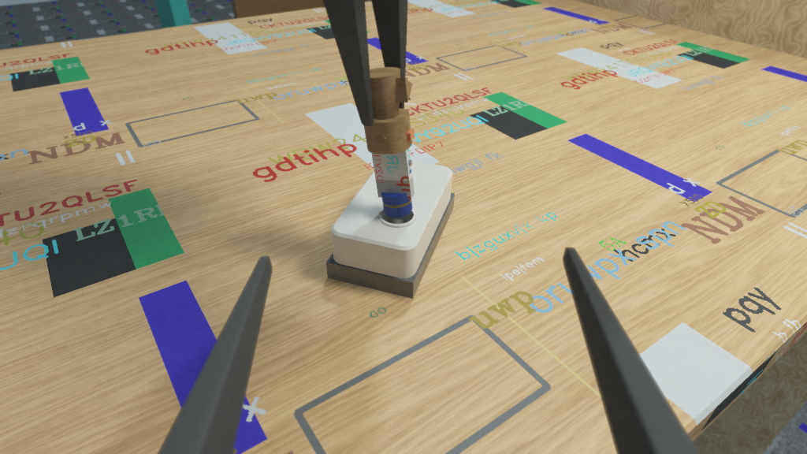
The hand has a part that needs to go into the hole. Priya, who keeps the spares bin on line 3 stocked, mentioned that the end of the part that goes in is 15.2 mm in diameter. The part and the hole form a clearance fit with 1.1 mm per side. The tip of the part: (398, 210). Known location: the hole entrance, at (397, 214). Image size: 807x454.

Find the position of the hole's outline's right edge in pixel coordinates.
(413, 214)
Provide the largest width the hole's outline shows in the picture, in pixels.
33 px
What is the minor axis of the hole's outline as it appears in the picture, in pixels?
19 px
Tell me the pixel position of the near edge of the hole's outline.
(397, 224)
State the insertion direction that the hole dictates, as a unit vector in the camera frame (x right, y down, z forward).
[-0.02, 0.80, 0.59]
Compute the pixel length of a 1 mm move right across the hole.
1.9
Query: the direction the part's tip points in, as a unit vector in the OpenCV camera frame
[0.11, 0.85, 0.51]
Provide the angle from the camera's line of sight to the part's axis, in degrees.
61°
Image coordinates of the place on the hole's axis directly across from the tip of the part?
(397, 212)
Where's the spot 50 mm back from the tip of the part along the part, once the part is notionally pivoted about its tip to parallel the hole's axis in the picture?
(399, 122)
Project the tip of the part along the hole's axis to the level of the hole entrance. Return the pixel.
(398, 212)
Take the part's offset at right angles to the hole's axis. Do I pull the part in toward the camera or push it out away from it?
Pull it in toward the camera, 1.7 mm.
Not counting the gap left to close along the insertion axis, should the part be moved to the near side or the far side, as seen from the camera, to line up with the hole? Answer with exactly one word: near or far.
near
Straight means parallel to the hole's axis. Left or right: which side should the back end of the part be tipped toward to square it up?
Right
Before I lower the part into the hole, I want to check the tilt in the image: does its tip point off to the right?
Yes
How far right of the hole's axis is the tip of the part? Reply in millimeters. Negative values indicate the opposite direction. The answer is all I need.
0.5
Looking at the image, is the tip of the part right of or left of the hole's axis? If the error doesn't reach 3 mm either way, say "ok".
ok
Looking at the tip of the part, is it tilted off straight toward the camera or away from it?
Toward
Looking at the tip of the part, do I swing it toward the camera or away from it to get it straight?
Away
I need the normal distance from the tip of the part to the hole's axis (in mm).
1.8 mm
